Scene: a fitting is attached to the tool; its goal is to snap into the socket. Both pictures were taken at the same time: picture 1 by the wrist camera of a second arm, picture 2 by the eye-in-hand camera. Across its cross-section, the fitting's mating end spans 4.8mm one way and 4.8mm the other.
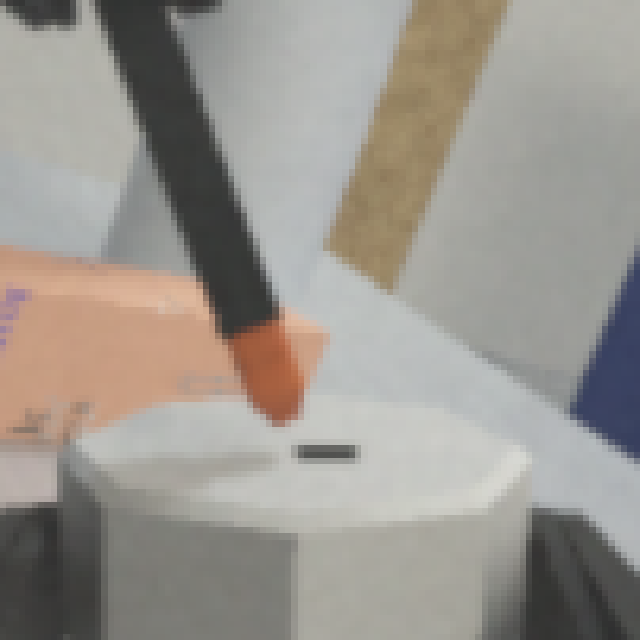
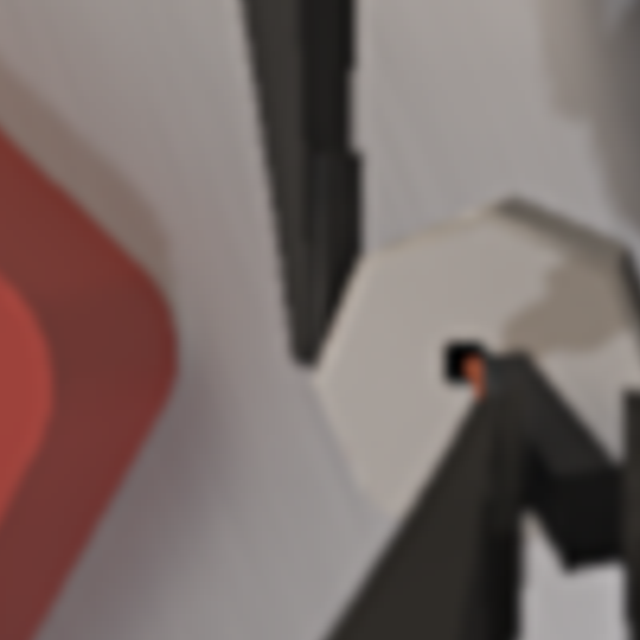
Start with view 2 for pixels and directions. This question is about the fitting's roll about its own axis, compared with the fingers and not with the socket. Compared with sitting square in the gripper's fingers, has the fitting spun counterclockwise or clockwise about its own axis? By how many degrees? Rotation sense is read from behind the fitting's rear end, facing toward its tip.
Can't tell exactly from this view: probably between 22° clockwise and 14° counterclockwise. A closer look or another angle would help.
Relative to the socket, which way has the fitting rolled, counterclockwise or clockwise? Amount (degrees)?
Unclear from this view: somewhere between 24° clockwise and 12° counterclockwise. I'd look again from closer, or from another side.
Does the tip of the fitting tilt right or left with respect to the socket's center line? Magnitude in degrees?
21° left
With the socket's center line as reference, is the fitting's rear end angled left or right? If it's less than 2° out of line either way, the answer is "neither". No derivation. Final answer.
Right
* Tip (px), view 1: [287, 420]
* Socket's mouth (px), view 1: [326, 452]
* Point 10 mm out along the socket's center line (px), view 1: [329, 336]
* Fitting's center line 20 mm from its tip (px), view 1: [203, 196]
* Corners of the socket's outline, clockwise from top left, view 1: [294, 443], [357, 444], [360, 461], [294, 461]
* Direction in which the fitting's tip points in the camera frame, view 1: [0.33, 0.93, 0.17]
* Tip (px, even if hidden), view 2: [490, 369]
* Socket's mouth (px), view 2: [465, 363]
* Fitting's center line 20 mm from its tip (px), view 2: [524, 419]
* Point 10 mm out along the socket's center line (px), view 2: [445, 385]
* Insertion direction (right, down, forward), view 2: [0.07, -0.15, 0.99]
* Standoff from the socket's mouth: 0.27 cm
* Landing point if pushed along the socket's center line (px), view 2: [494, 364]
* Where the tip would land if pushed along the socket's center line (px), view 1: [287, 452]
